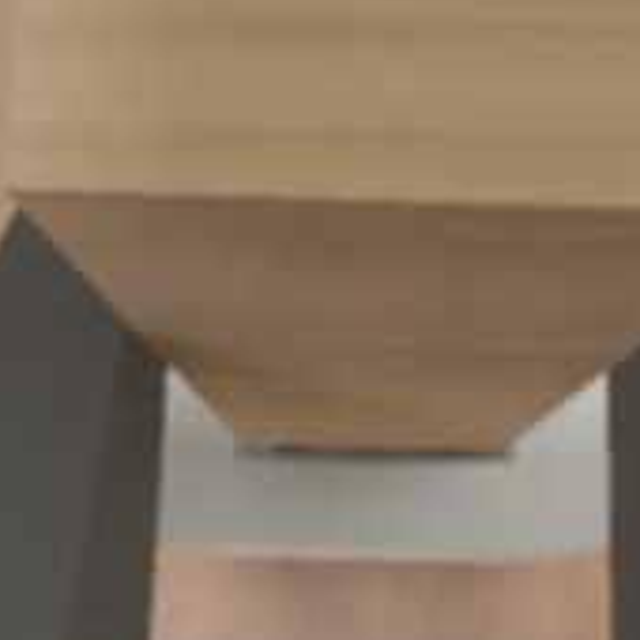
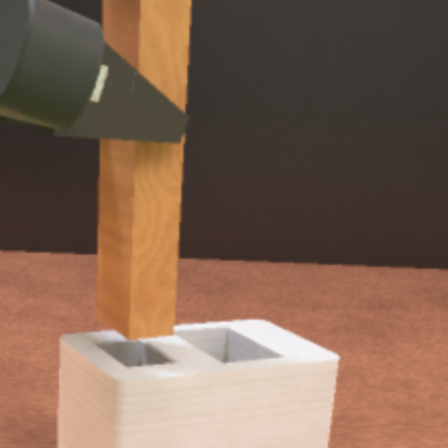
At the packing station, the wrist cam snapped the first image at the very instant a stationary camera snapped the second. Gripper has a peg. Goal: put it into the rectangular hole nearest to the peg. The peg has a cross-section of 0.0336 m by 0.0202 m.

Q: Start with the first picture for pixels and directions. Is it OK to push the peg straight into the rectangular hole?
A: Yes. It's lined up and straight, so push it straight in.
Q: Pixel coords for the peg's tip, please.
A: (375, 368)
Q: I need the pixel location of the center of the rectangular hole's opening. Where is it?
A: (377, 376)
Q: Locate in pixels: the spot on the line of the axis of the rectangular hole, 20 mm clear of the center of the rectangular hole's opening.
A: (377, 352)
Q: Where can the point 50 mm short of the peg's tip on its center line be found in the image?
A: (382, 303)
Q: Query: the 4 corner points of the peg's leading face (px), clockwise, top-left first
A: (248, 288), (505, 295), (503, 449), (242, 443)
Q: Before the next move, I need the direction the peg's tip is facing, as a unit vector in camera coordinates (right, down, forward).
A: [-0.04, 0.20, 0.98]
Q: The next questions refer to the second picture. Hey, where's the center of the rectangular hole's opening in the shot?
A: (134, 351)
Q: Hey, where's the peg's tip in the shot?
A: (134, 326)
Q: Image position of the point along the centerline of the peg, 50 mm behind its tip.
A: (138, 207)
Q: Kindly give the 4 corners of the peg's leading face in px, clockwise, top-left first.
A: (96, 317), (138, 313), (173, 335), (129, 340)
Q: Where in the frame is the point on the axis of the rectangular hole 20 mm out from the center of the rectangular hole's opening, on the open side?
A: (136, 305)
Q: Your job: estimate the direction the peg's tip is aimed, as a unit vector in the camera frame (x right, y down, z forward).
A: [-0.05, 0.93, 0.35]
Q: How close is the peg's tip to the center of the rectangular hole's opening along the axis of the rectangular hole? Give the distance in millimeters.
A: 11.1 mm
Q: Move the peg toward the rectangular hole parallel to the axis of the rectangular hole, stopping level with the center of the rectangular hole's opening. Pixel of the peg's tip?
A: (132, 351)
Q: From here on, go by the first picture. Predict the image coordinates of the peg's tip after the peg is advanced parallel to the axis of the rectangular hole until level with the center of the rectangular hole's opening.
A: (375, 380)
